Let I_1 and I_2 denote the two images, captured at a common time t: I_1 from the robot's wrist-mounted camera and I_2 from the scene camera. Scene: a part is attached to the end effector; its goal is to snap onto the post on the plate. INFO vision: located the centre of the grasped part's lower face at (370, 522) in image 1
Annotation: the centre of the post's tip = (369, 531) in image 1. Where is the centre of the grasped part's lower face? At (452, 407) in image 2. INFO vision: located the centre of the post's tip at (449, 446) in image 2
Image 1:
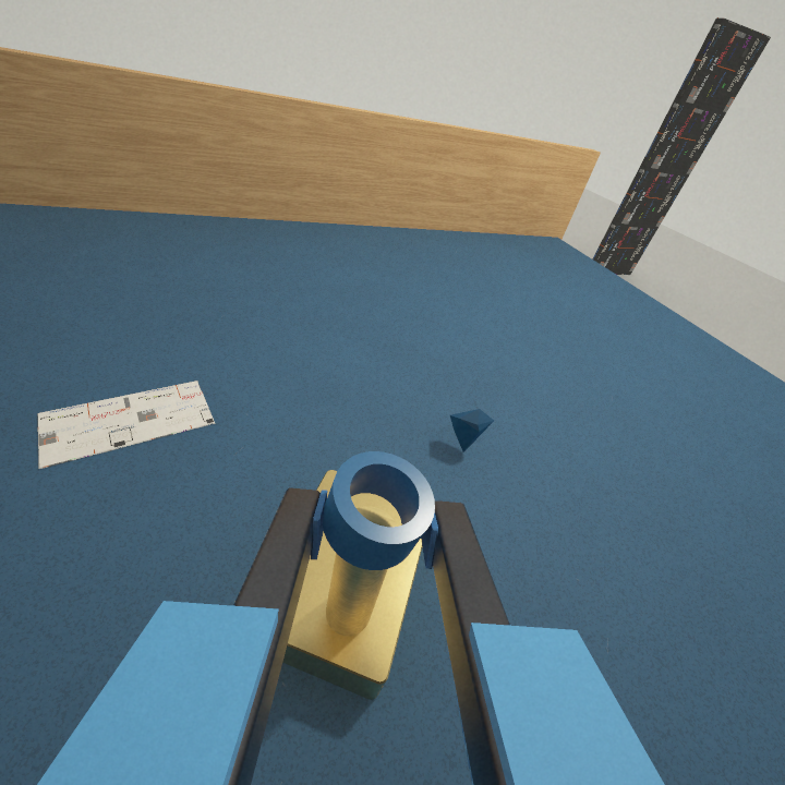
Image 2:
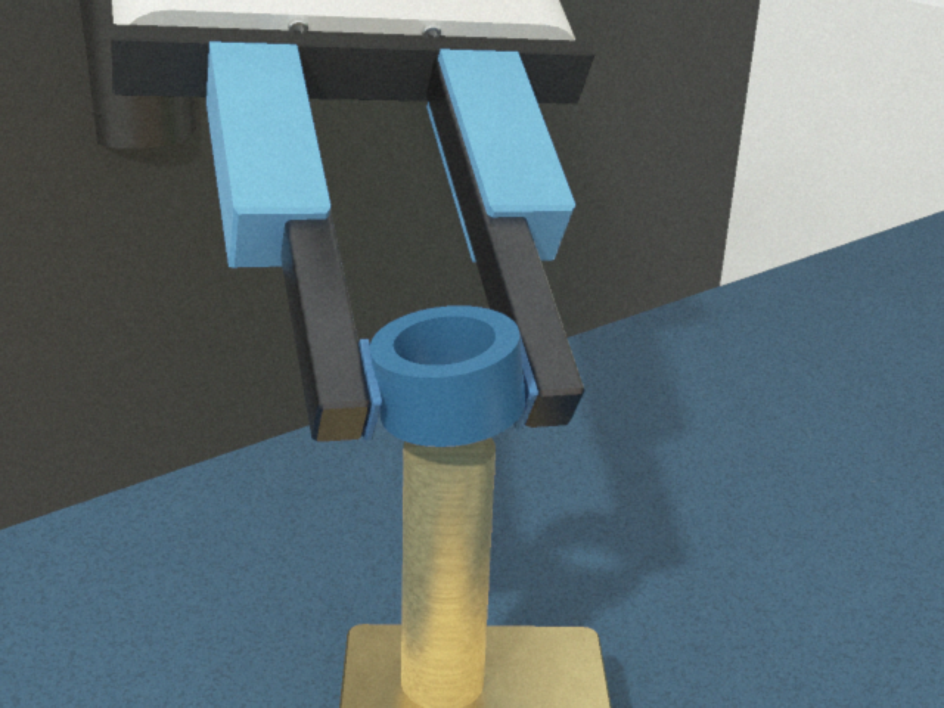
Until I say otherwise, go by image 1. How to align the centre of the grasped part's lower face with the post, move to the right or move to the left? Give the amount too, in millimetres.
Right, 0.6 mm

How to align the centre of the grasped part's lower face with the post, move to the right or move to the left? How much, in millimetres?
Right, 0.6 mm

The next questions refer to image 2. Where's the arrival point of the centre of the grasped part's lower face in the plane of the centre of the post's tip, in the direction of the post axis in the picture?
(451, 442)

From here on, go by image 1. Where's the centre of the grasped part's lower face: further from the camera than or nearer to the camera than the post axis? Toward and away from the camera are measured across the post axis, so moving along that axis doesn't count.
Nearer

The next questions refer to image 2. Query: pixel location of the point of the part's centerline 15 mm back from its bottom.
(444, 343)

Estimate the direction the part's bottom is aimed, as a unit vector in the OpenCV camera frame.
[0.09, 0.87, 0.48]

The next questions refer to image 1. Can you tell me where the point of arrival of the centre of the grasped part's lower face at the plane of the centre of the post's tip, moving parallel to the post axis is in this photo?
(366, 536)

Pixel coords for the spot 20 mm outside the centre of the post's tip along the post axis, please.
(379, 495)

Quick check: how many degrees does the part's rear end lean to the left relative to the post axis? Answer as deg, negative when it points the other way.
-7

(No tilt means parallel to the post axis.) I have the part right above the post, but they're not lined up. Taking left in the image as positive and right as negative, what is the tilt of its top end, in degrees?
-7°

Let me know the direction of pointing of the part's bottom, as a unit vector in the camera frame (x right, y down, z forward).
[-0.30, 0.71, 0.63]

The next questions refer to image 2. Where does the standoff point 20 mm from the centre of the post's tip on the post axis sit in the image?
(452, 360)

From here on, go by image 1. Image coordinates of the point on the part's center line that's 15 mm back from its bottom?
(384, 495)

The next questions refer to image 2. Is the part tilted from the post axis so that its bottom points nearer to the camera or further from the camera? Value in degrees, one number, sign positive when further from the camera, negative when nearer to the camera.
1
